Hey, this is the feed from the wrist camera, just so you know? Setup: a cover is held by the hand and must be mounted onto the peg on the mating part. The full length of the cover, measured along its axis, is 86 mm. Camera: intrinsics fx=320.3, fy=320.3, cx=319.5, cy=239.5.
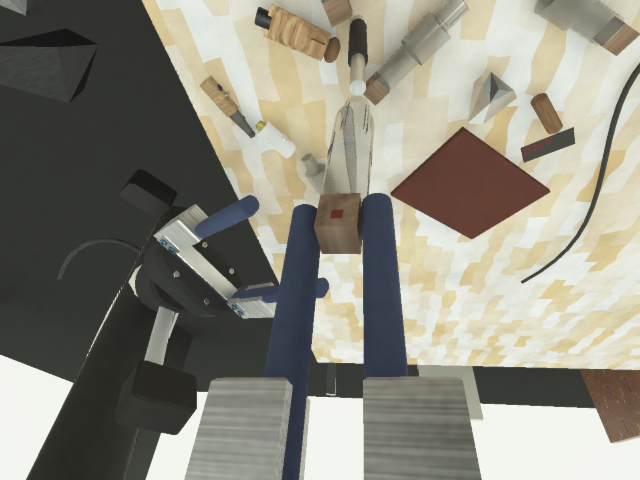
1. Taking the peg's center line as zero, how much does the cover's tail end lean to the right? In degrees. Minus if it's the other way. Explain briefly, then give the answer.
Leading end at (357, 107)
50 mm back along its center line: (347, 172)
If it were straight, that would be at (356, 171)
The difference has a component of 8.8 px to the left
At about 2.48 px/mm, that's 8.8 / 2.48 = 3.5 mm
Its tail end leans asin(3.5 / 50) = 4° that way, so its leading end points to the right
=> -4

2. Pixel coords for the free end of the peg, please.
(357, 87)

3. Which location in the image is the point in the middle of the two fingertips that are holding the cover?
(341, 210)

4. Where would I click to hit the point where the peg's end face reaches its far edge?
(357, 95)

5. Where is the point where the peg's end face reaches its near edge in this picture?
(357, 79)

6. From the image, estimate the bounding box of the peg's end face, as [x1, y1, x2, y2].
[349, 79, 366, 95]

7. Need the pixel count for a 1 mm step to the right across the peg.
1.9

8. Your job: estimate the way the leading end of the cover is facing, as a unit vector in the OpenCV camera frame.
[0.14, -0.78, 0.61]

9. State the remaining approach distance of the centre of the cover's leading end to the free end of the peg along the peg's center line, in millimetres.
20.9 mm

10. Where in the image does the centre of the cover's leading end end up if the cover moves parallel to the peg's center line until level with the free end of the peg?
(357, 87)
